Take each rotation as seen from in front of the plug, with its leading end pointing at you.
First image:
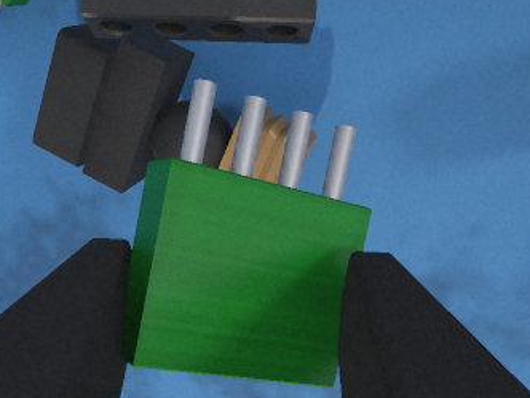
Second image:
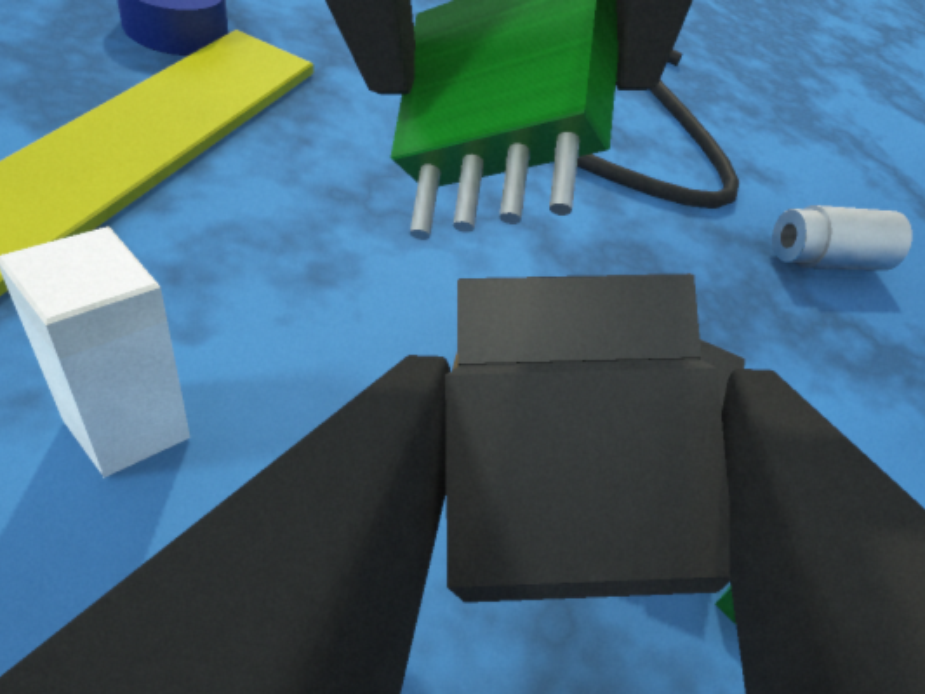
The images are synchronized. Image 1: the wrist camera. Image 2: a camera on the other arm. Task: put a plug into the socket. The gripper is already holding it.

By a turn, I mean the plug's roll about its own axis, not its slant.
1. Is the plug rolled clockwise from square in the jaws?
No
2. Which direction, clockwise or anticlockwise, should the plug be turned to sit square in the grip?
Clockwise
